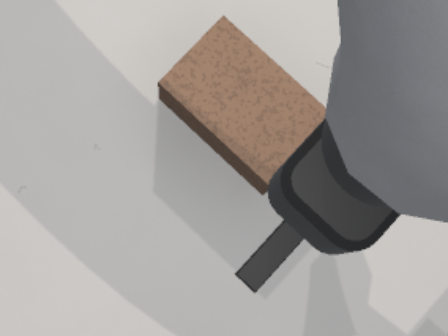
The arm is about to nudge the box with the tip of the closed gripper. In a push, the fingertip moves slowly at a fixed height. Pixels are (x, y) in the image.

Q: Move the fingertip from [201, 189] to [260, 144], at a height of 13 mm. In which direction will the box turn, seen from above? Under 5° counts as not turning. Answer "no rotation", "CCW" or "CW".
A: CCW
